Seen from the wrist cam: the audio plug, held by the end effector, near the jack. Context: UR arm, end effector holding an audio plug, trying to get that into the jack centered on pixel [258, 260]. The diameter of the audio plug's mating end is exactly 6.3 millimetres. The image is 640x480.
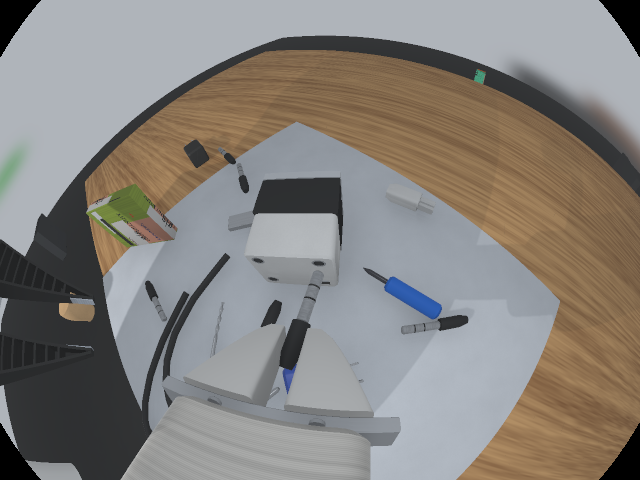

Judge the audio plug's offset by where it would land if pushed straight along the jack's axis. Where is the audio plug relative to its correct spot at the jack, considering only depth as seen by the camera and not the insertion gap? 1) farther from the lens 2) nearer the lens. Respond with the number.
2

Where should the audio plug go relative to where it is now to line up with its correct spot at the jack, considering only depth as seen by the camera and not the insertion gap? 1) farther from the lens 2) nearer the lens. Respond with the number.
1

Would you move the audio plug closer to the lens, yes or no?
No

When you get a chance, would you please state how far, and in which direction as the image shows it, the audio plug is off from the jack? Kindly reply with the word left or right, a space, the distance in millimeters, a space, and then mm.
right 37 mm

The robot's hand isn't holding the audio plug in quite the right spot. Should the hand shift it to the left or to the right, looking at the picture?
It should shift it to the left.

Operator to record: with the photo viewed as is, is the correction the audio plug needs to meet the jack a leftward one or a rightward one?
Leftward

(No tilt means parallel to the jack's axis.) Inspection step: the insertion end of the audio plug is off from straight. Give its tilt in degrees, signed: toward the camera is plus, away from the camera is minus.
-5°

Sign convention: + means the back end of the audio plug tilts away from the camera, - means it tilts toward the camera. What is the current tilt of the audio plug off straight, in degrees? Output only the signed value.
-5

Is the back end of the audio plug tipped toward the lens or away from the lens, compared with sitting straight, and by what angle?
Toward the lens, 5°

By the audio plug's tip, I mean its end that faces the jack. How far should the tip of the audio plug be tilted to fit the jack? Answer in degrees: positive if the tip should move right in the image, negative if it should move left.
-12°

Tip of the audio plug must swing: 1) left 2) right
1
